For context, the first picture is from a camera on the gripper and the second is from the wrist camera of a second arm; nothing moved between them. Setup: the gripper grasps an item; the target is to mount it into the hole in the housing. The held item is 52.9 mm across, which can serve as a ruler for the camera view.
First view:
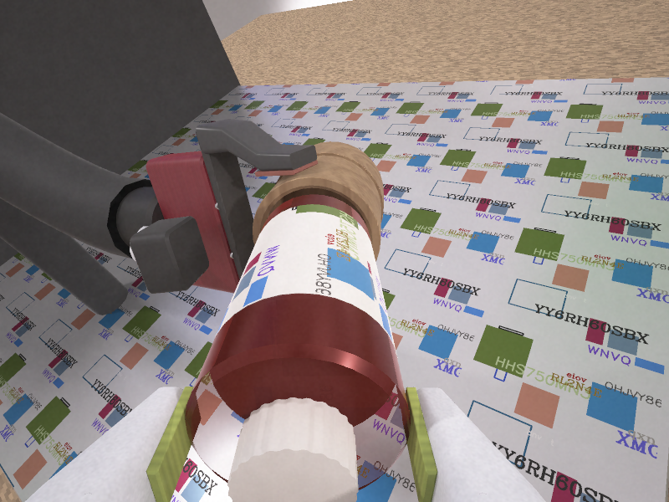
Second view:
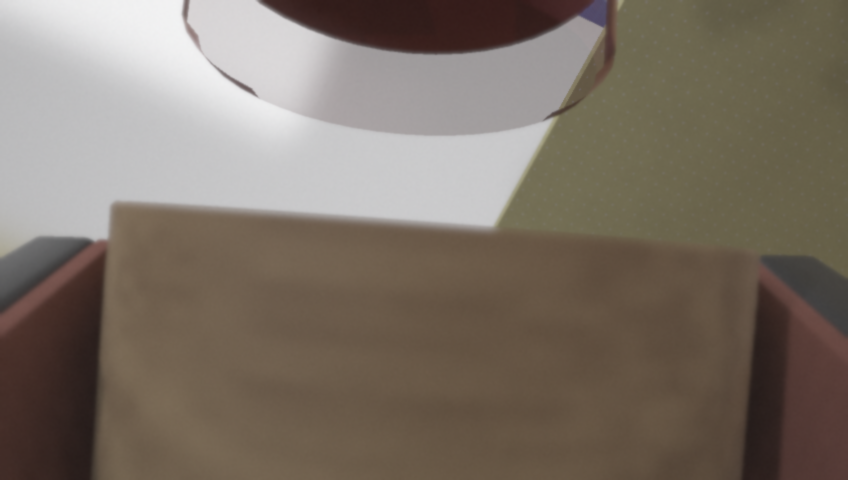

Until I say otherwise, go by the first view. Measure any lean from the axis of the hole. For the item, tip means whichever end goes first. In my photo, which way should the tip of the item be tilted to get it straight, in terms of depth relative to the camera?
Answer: Toward the camera
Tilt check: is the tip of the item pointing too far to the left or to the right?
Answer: left
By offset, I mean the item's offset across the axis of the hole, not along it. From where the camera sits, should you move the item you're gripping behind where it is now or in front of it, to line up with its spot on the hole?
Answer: Behind
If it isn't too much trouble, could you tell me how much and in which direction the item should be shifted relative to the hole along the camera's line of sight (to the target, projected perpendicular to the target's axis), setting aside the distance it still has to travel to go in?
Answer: 7.0 mm away from the camera
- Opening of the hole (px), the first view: [315, 240]
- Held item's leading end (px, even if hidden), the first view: [315, 245]
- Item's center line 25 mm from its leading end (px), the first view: [313, 271]
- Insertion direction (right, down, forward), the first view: [0.12, -0.45, 0.89]
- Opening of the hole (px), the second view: [432, 226]
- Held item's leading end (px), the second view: [399, 79]
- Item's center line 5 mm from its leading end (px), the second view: [402, 42]
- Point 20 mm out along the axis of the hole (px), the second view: [445, 62]
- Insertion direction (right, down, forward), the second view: [-0.08, 1.00, 0.02]
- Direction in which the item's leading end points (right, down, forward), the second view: [-0.08, 0.99, -0.11]
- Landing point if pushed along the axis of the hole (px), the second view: [388, 223]
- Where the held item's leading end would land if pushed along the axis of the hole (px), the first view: [321, 229]
